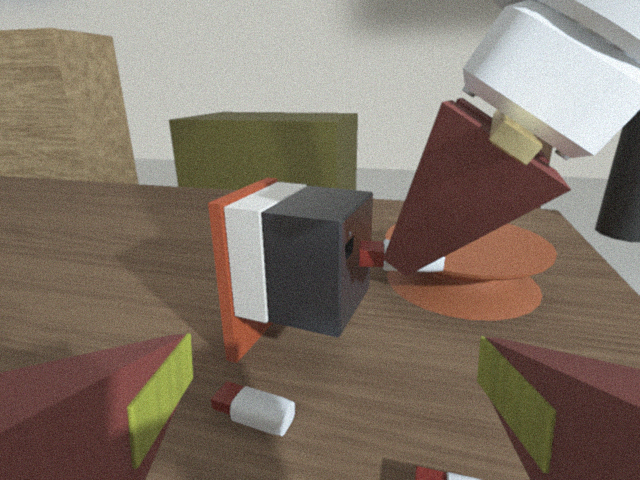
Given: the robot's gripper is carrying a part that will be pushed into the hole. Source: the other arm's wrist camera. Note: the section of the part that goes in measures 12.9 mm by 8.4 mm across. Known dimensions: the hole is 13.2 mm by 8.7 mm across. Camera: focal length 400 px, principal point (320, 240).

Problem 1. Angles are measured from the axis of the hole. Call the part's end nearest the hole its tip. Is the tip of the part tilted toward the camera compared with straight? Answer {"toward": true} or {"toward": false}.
{"toward": true}
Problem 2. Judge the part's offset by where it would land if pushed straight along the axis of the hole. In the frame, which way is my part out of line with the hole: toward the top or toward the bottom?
bottom
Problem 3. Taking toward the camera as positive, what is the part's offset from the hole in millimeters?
3 mm
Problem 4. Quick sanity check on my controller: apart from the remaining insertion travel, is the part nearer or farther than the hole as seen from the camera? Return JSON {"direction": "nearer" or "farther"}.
{"direction": "nearer"}
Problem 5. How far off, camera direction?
3 mm too close to the camera.
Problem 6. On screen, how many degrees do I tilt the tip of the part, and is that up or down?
7°, up
